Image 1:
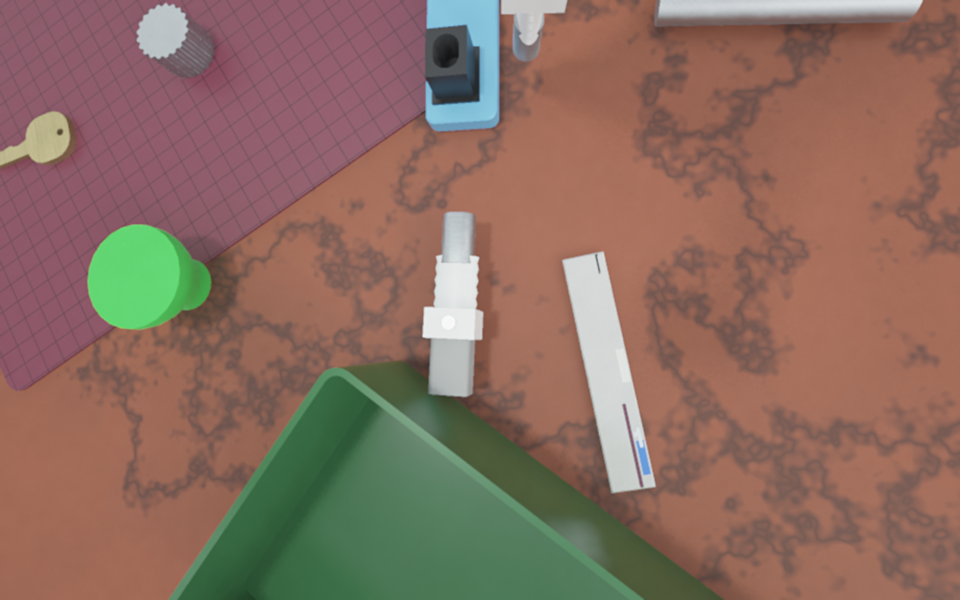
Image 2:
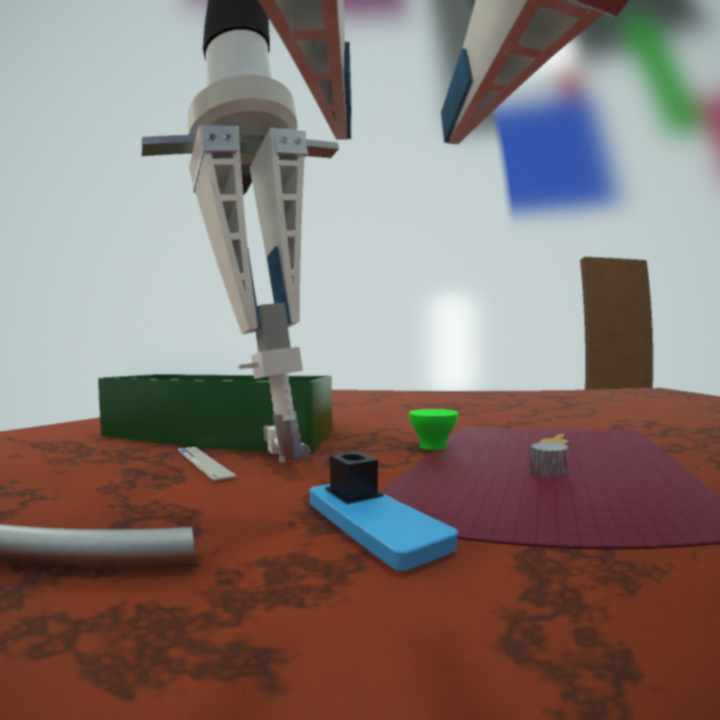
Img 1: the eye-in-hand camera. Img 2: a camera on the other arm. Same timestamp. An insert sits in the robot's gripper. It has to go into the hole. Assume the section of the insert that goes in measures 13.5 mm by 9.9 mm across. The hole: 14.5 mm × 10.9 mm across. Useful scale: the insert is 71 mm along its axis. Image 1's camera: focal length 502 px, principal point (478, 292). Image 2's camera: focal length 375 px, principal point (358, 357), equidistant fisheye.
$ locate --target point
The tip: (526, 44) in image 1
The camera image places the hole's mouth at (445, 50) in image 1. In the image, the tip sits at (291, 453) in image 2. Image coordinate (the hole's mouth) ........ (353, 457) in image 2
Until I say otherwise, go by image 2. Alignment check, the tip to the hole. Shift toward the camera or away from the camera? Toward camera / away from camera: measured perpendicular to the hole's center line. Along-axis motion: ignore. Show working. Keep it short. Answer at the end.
Image 2: tip at (291, 453), hole at (353, 457)
Image 1: tip at (526, 44), hole at (445, 50)
Let g be the gap along the axis, d the offset away from image 2's camera, and s the offset to the right in image 2
s ≈ -30.7 mm
In image 2 it looks 1.5 mm out along the axis: 0.97 g + 0.26 d + 0.02 s = 1.5
In image 1 it looks -9.7 mm out along the axis: 0.55 g - 0.58 d + 0.6 s = -9.7
Solving: g = 5.0 mm, d = -10.3 mm
Answer: Away

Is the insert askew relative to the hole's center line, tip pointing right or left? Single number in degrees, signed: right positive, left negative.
9

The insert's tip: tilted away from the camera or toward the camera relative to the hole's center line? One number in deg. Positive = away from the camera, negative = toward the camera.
-2

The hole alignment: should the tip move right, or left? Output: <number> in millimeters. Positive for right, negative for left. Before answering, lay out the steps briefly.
Tip at (291, 453), hole at (353, 457)
Gap along the axis ≈ 5.0 mm
Pushed straight in, it lands at (291, 463)
Its miss has a component of 61.7 px left
Scale that way ≈ 2.01 px/mm
Offset = 61.7 / 2.01 = 30.7 mm
Answer: 30.7
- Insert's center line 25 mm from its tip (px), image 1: (530, 6)
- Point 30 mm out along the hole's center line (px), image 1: (425, 0)
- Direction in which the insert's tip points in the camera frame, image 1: [0.04, 0.00, 1.00]
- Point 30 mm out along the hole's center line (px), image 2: (352, 399)
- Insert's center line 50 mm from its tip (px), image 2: (274, 351)
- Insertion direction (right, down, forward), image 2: [0.00, 1.00, 0.00]
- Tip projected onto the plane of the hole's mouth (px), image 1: (527, 51)
